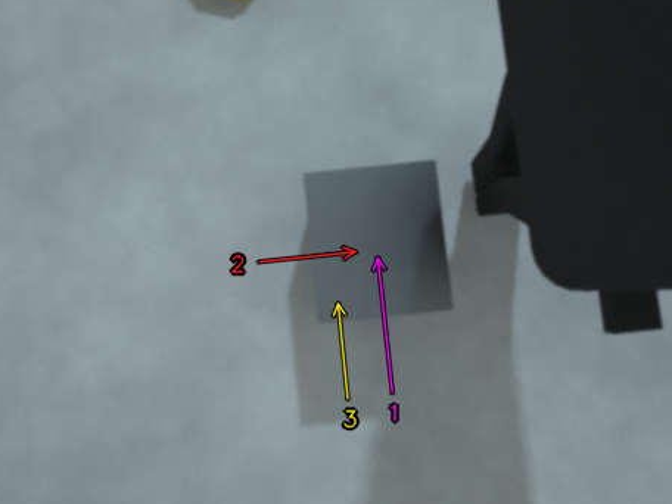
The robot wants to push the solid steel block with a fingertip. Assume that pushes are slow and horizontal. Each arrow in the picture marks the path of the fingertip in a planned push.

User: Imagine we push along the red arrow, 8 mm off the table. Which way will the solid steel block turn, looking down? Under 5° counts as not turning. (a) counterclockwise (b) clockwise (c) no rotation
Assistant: c
